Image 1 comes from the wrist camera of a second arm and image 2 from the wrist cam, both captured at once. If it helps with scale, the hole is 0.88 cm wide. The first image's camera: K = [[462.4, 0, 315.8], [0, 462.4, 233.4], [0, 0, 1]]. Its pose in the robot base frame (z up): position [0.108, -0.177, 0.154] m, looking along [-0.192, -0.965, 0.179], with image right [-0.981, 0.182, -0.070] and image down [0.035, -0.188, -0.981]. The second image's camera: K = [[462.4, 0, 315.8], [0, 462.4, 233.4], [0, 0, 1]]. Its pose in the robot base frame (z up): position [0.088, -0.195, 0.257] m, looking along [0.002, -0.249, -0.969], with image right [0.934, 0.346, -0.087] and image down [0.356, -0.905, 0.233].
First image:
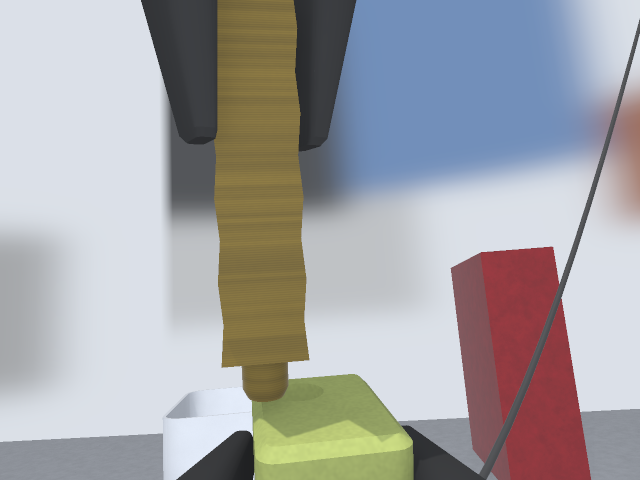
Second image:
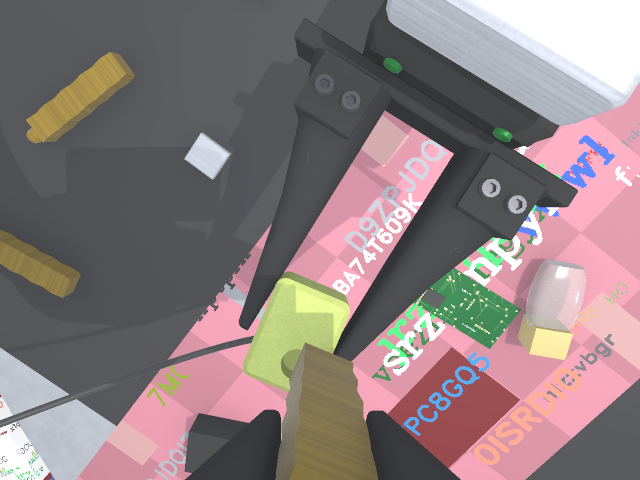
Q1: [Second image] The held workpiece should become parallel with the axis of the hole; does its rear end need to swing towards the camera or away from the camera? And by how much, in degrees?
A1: 1° away
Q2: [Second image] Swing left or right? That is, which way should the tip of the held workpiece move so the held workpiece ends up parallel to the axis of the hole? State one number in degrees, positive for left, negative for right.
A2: -1
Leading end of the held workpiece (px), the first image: (266, 394)
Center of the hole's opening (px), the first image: (298, 391)
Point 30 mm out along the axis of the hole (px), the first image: (293, 223)
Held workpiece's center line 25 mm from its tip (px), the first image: (260, 246)
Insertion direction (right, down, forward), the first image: [0.03, 1.00, 0.02]
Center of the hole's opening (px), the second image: (296, 364)
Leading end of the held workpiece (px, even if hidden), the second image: (321, 363)
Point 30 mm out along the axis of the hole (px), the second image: (288, 411)
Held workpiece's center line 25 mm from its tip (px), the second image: (321, 398)
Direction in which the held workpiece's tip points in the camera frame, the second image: [0.00, -0.03, 1.00]
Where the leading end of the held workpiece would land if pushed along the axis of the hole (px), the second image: (321, 361)
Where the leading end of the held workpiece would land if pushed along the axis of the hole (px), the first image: (266, 402)
